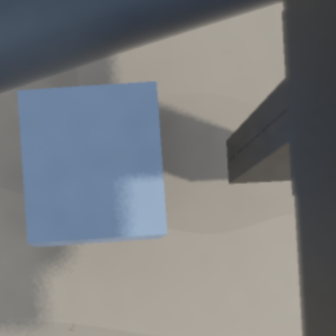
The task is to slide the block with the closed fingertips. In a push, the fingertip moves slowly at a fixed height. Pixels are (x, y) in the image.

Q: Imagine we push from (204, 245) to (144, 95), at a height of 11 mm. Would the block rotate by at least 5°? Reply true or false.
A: true
